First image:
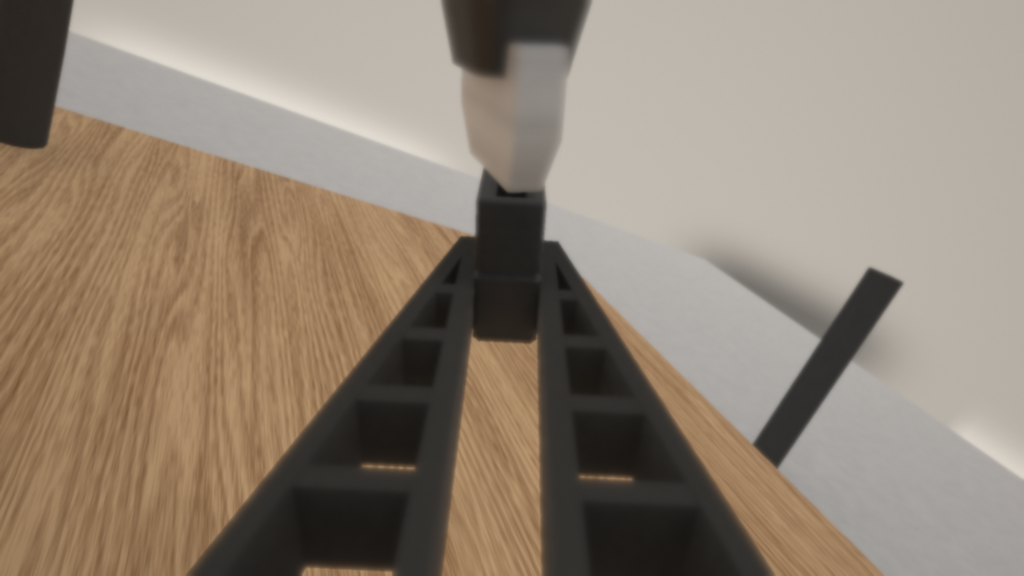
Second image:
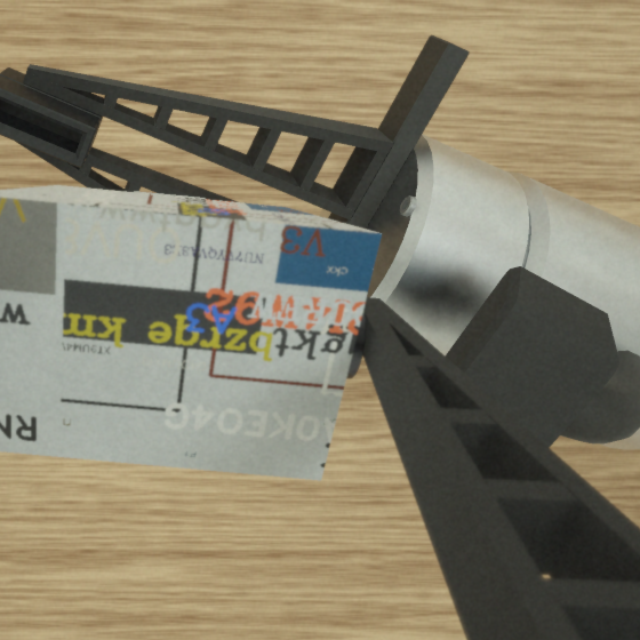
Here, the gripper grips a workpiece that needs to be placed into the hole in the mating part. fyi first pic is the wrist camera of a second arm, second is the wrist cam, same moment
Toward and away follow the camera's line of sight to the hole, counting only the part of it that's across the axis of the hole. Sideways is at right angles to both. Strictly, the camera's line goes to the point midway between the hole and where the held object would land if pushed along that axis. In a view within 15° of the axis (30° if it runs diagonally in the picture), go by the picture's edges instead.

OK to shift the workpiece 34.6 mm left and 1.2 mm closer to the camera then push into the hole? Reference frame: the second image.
Not yet. Roll the workpiece 18° clockwise, as seen from its rear end. Then make that move, and push it straight in.
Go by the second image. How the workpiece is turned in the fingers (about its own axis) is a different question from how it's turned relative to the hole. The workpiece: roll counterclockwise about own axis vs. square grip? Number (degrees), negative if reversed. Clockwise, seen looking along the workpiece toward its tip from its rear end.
-3
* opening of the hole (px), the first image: [512, 176]
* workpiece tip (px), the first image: [502, 170]
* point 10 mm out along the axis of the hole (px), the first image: [516, 113]
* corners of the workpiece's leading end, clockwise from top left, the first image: [470, 153], [497, 152], [541, 190], [508, 191]
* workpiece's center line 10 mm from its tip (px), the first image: [506, 72]
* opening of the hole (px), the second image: [34, 126]
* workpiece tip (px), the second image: [168, 201]
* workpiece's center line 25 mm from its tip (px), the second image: [166, 241]
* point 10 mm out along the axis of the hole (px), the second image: [26, 137]
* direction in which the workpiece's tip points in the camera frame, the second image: [0.03, -0.47, 0.88]
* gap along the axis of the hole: 9.9 mm
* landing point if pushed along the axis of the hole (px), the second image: [169, 188]
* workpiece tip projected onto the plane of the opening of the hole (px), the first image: [498, 256]
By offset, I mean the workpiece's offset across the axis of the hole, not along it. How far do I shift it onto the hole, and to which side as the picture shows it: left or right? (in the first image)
1.4 mm to the right
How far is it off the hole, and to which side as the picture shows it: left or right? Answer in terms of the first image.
1.4 mm to the left
